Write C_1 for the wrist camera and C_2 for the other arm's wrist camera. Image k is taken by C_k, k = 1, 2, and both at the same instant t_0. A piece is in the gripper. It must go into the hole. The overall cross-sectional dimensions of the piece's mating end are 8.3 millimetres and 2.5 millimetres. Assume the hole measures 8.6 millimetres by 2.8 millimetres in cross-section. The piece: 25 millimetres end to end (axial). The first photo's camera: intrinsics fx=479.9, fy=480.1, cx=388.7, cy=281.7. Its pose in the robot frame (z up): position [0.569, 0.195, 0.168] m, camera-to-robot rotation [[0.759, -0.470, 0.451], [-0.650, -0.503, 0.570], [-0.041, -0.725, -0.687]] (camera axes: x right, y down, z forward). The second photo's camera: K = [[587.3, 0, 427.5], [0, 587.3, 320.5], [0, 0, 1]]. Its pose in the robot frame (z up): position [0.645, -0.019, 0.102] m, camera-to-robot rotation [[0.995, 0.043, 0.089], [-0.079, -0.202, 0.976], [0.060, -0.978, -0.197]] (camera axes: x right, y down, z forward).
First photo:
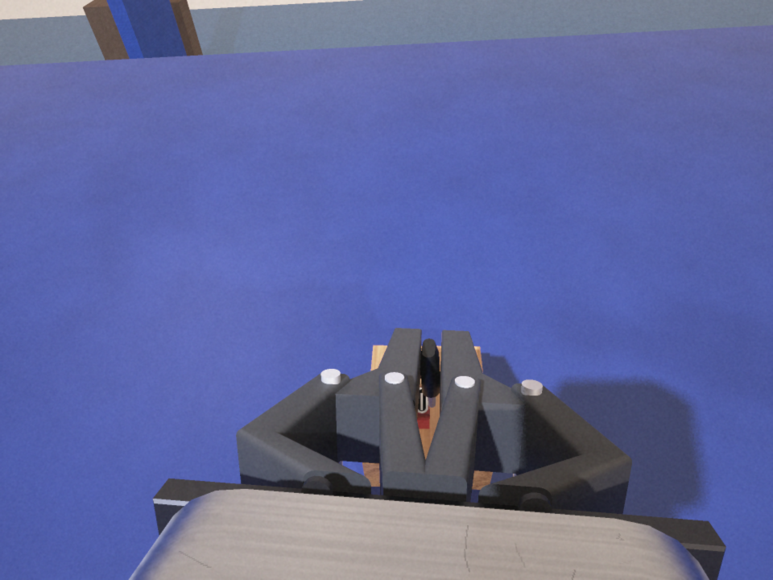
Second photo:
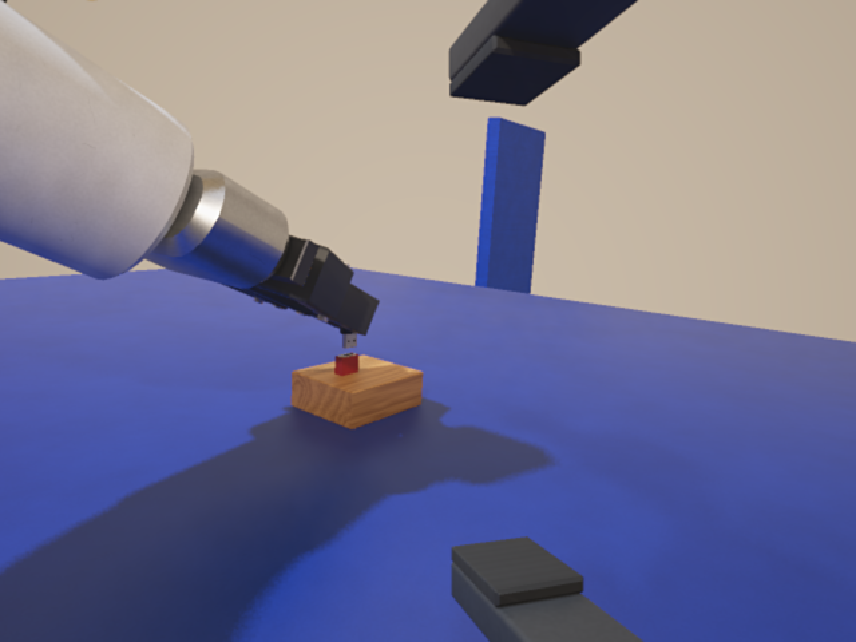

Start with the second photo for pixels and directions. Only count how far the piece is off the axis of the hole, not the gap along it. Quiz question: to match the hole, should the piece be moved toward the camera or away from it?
Away from it
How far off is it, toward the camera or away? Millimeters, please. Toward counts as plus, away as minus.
+3.7 mm
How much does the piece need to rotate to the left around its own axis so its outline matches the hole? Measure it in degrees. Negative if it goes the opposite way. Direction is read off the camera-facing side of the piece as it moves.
-3
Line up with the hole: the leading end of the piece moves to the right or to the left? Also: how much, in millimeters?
1.0 mm left
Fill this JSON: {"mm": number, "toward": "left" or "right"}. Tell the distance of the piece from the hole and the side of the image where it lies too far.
{"mm": 1.0, "toward": "right"}
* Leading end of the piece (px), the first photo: (432, 397)
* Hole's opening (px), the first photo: (421, 400)
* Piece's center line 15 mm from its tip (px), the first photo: (430, 368)
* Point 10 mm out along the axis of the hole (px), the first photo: (421, 382)
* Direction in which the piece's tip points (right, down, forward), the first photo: [0.10, 0.74, 0.66]
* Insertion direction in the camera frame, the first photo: [0.04, 0.73, 0.69]
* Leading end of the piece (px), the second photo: (349, 347)
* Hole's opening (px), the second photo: (347, 355)
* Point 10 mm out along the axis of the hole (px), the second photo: (348, 335)
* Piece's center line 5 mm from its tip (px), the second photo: (349, 337)
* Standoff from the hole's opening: 4.8 mm
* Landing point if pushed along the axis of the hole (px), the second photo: (349, 357)
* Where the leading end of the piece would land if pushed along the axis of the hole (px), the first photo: (431, 405)
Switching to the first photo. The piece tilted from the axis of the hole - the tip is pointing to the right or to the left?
Right
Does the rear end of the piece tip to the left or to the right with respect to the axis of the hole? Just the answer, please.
Left
